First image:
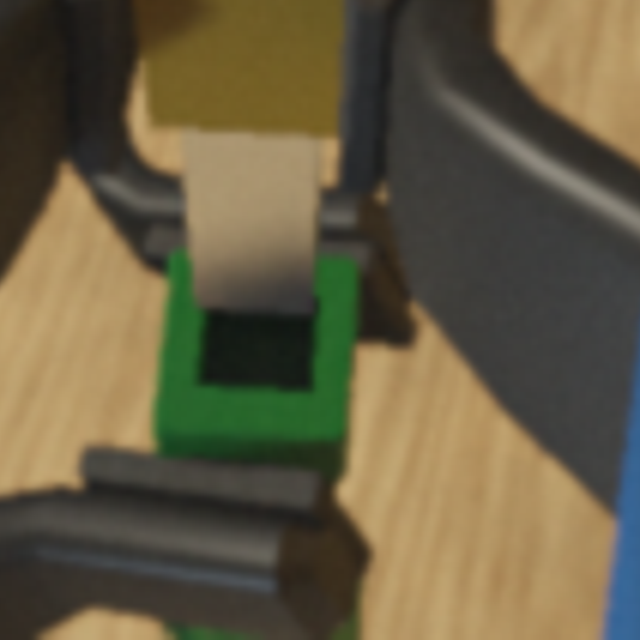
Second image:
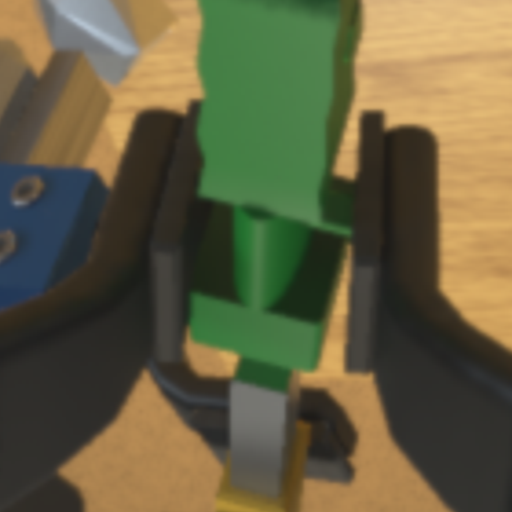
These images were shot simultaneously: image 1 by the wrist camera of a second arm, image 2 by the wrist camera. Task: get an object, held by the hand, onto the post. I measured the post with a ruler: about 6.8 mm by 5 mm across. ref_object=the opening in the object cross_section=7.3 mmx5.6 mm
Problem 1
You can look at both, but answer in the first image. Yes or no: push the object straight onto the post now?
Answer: Yes. It's lined up and straight, so guide it straight on.
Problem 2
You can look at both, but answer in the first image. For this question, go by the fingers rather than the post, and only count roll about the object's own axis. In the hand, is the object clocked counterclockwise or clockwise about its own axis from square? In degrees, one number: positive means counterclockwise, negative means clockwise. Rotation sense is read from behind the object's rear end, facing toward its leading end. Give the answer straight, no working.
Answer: -9.9
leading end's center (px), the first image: (258, 340)
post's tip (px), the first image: (259, 264)
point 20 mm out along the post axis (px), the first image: (262, 382)
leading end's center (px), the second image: (273, 286)
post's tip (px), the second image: (269, 350)
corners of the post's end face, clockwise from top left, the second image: (253, 307), (306, 320), (286, 395), (231, 380)
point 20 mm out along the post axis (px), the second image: (275, 240)
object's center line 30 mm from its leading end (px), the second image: (284, 75)
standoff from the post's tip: 12.7 mm
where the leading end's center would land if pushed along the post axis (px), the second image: (269, 352)
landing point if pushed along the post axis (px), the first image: (255, 263)
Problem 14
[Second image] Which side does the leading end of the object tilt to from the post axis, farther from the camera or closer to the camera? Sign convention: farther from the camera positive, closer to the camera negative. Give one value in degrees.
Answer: 0.0
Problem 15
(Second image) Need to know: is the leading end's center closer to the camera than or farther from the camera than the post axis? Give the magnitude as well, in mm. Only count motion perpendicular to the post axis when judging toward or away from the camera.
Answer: closer, 0.2 mm
